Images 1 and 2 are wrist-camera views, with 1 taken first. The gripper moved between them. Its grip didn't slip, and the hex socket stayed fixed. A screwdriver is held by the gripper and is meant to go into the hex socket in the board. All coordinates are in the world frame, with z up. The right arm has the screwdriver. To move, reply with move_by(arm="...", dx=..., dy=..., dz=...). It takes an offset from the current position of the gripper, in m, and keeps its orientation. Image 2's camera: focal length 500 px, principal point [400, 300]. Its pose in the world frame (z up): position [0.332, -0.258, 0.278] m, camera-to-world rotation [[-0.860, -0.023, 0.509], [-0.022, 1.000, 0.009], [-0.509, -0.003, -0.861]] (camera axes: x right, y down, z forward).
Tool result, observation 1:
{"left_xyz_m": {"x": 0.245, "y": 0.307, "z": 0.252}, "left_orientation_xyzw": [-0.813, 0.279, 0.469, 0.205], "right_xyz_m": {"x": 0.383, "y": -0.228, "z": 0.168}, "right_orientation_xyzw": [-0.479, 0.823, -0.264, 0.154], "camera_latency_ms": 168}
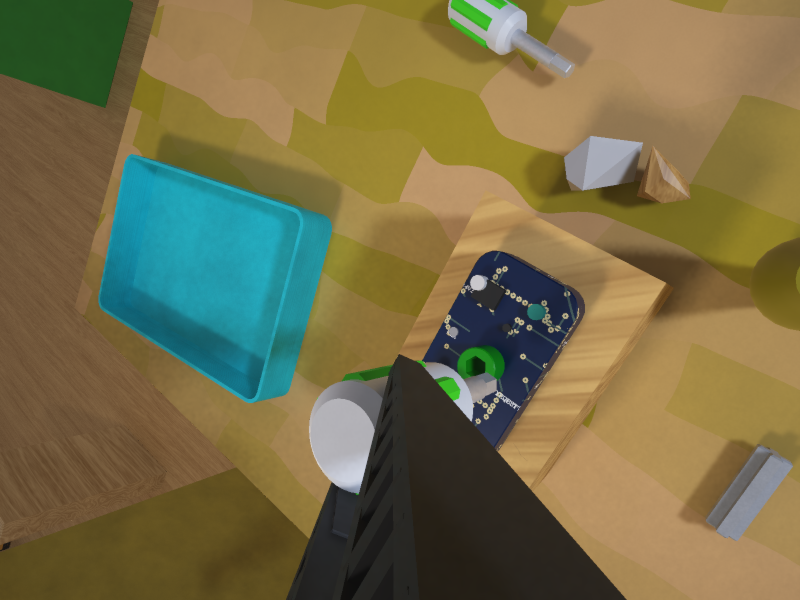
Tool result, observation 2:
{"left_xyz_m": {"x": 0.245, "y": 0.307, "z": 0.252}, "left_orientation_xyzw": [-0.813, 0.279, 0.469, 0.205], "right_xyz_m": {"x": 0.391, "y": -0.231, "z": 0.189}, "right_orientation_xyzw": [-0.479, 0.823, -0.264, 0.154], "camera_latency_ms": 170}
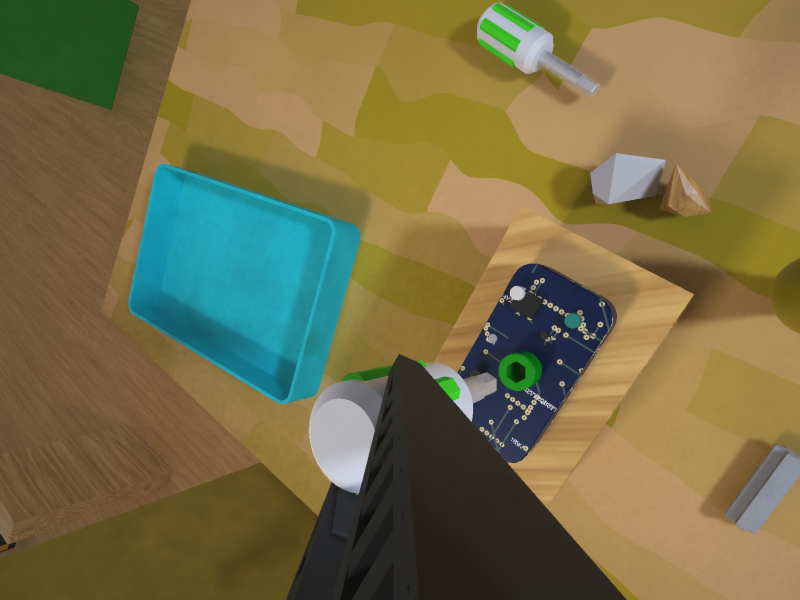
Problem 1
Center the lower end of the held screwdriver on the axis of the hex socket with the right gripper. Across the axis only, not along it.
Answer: move_by(arm="right", dx=0.000, dy=0.000, dz=0.000)
